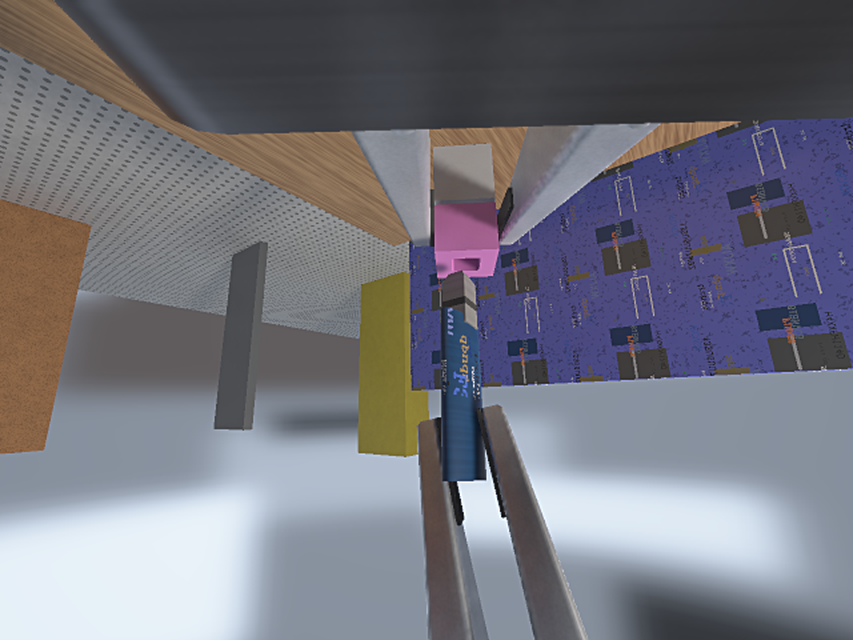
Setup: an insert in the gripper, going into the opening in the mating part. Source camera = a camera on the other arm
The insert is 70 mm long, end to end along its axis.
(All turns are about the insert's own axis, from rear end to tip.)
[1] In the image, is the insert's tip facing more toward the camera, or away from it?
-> away
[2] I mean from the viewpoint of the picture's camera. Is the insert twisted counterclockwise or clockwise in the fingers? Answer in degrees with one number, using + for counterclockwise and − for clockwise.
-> +18
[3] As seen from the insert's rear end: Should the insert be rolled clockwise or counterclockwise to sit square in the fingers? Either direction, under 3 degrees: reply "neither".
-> clockwise
